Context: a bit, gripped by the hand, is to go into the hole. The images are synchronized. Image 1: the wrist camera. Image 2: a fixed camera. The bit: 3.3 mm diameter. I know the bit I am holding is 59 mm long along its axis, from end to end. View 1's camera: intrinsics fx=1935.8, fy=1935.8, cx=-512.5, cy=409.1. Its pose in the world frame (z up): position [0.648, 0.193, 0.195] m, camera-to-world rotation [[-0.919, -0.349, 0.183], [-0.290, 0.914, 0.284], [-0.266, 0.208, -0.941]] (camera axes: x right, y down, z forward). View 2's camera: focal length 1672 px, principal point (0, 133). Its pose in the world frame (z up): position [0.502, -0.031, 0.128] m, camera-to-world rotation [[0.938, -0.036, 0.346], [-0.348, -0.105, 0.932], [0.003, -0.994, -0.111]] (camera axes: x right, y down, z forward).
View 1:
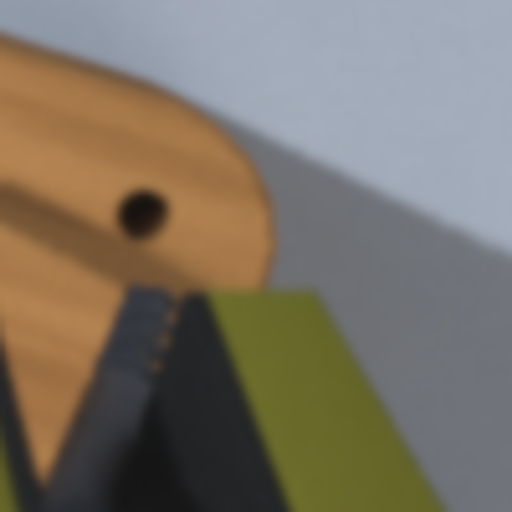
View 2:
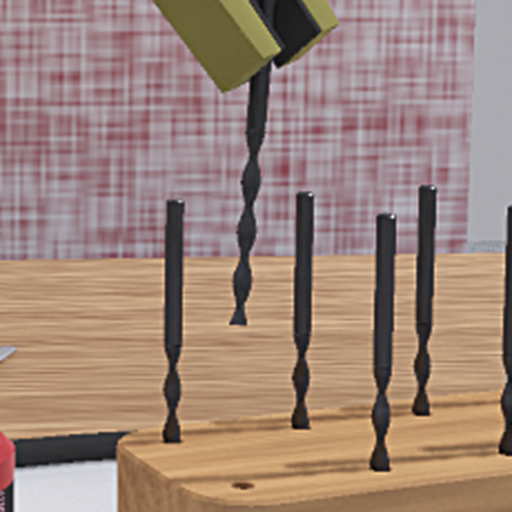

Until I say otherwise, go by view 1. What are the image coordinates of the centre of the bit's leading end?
(150, 300)

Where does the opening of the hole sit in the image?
(144, 216)

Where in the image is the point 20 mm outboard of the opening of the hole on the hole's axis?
(160, 250)

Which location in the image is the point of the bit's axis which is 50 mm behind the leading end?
(87, 486)

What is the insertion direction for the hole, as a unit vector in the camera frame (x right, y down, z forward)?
[0.27, -0.21, 0.94]

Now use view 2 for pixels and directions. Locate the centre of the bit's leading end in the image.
(238, 324)

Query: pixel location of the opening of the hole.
(242, 485)

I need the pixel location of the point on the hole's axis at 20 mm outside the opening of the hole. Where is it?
(244, 367)

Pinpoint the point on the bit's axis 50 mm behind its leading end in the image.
(265, 23)

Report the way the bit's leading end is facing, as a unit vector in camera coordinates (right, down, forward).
[-0.08, 1.00, 0.05]

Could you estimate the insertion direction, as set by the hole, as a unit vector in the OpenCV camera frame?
[0.00, 0.99, 0.11]

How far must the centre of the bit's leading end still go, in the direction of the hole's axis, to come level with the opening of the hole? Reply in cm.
2.65 cm

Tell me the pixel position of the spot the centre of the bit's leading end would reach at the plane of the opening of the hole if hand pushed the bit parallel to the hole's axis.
(235, 480)

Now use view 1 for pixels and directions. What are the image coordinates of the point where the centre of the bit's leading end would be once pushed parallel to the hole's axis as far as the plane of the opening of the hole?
(130, 246)

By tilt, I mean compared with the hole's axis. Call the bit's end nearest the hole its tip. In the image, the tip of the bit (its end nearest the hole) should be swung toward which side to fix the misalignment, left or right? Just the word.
left

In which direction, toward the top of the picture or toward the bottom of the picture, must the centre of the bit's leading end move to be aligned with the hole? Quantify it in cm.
up, 0.24 cm
